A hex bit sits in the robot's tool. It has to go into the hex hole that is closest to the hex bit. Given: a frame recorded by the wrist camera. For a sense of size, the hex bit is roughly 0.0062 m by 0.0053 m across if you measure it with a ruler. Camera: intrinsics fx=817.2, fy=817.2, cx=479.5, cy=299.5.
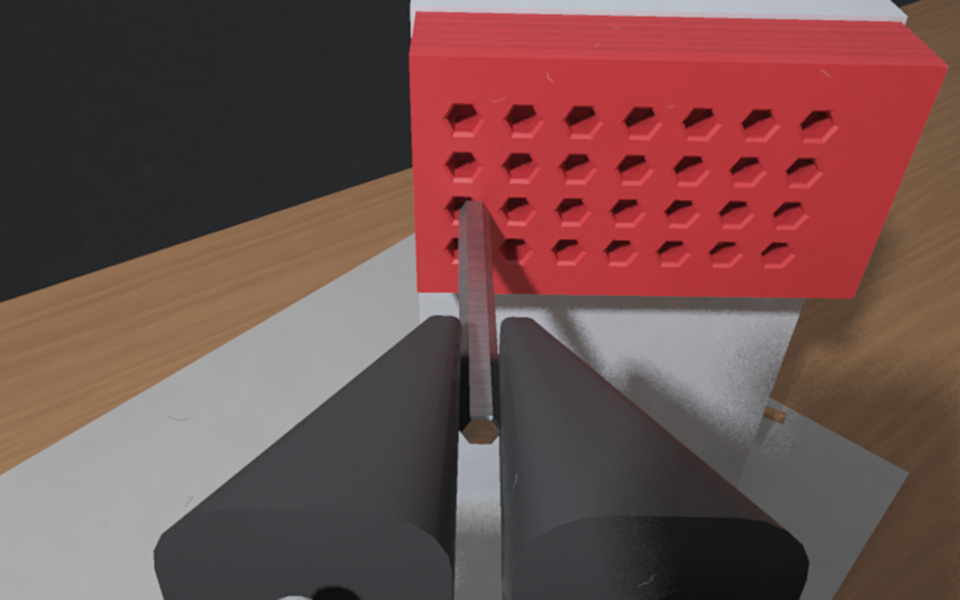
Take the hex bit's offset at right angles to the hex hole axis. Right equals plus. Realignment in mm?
-2.3 mm
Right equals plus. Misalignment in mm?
2.3 mm
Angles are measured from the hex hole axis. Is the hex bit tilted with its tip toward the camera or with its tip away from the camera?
It's tilted 5° with its tip away from the camera.
